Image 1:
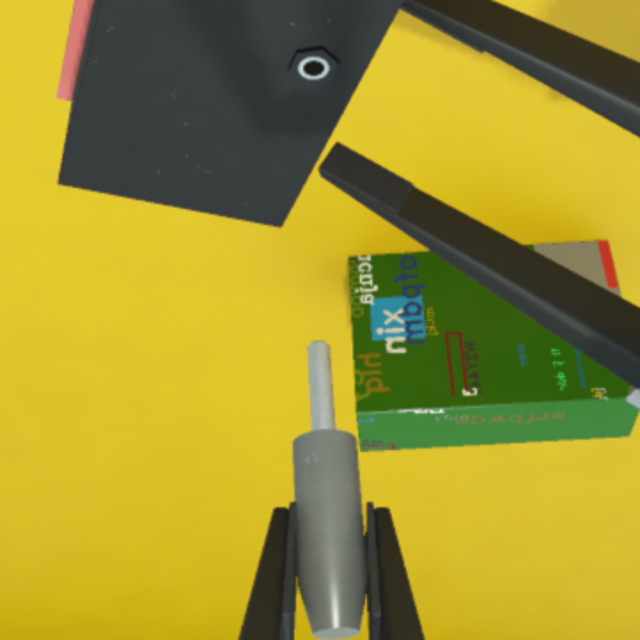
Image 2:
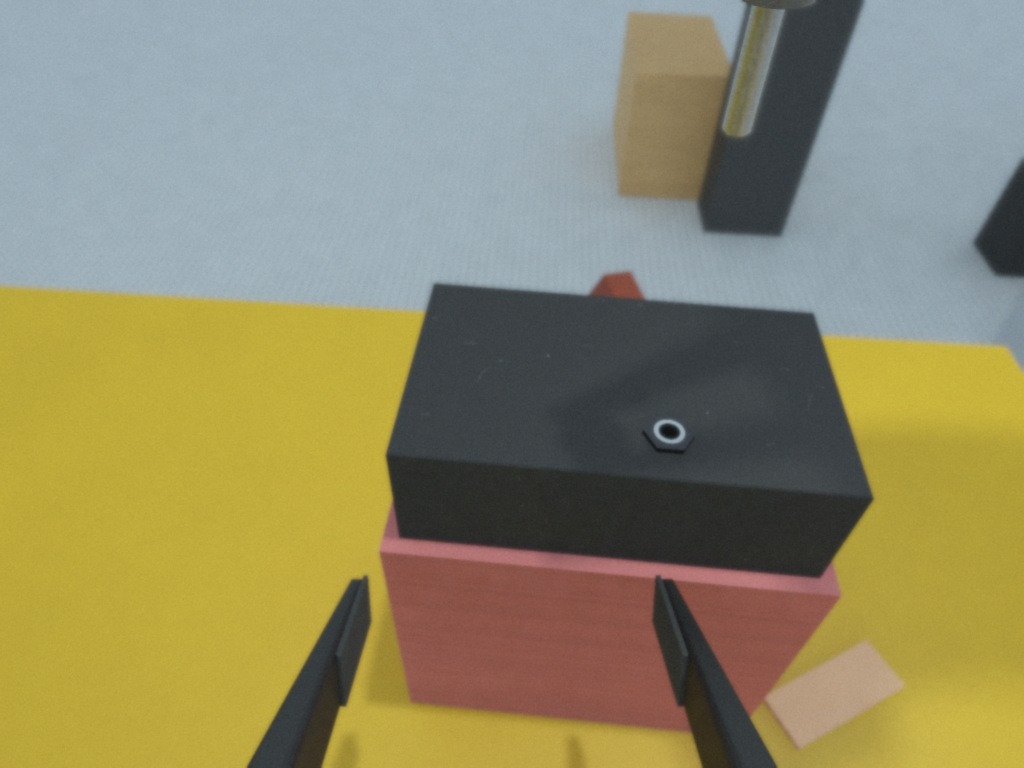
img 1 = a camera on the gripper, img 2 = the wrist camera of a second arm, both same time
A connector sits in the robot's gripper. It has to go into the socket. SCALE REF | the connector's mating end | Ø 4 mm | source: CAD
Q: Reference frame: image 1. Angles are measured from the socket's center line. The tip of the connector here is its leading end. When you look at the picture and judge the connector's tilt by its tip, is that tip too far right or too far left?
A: The tip is too far left.
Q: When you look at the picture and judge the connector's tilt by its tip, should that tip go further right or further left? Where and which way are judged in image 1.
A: The tip should go further right.
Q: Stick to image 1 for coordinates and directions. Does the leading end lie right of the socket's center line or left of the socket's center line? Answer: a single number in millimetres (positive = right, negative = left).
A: -0.4
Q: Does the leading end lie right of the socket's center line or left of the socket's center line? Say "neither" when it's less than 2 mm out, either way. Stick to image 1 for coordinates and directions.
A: neither
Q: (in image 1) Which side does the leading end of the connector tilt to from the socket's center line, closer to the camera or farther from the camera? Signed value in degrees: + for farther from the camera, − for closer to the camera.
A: -1
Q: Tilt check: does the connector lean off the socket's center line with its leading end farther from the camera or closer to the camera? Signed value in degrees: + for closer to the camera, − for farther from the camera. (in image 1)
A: 1
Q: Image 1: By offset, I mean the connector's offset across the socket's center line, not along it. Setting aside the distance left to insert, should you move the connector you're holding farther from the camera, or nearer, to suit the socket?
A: Nearer
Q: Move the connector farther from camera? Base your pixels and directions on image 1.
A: No
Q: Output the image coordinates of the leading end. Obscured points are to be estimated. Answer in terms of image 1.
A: (318, 344)
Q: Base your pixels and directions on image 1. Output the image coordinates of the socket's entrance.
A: (313, 68)
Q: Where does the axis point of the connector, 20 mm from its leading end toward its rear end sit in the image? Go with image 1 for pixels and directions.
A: (325, 454)
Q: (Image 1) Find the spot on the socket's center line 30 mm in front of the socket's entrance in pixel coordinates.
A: (316, 179)
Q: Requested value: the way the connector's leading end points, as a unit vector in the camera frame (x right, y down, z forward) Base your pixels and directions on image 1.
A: [-0.06, -0.82, 0.57]
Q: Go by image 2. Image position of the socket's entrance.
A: (669, 431)
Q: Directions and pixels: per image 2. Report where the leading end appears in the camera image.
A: (735, 132)
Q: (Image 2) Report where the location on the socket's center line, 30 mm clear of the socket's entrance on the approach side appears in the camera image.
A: (701, 320)
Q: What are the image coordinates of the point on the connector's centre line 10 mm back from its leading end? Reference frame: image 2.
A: (754, 60)
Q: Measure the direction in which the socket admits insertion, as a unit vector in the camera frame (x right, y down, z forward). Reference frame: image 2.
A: [-0.03, 0.70, 0.72]
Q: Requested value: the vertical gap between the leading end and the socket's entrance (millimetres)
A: 64.4
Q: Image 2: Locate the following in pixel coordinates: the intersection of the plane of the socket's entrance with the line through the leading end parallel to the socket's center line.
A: (655, 432)
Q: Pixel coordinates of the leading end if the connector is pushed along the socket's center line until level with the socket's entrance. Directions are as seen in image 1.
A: (311, 77)
